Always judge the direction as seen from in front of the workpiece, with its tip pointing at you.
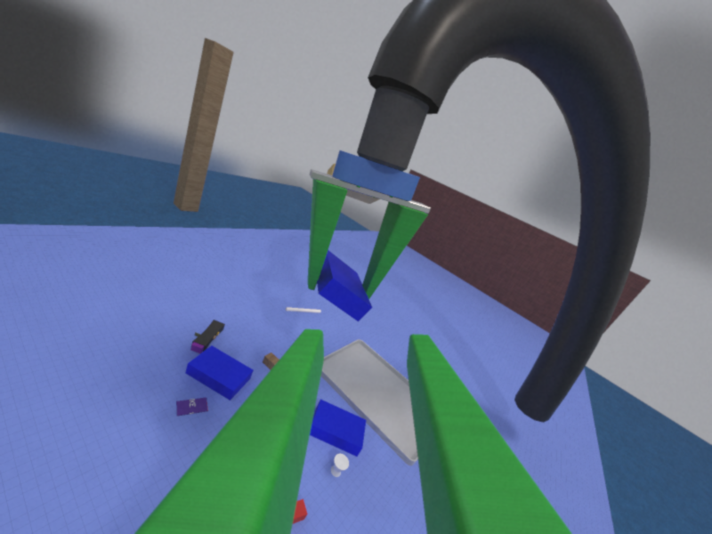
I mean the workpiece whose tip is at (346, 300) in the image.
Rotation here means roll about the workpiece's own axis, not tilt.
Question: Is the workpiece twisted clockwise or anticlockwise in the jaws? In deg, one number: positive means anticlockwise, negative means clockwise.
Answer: -25

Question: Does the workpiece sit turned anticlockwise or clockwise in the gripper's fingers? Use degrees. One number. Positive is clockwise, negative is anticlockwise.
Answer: 25
